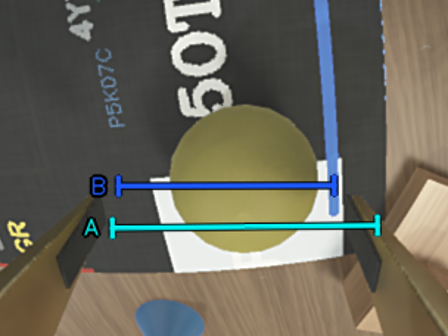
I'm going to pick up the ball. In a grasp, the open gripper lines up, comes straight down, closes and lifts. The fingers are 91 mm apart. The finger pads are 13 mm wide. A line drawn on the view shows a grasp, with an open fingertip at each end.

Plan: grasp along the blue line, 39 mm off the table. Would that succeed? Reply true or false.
true
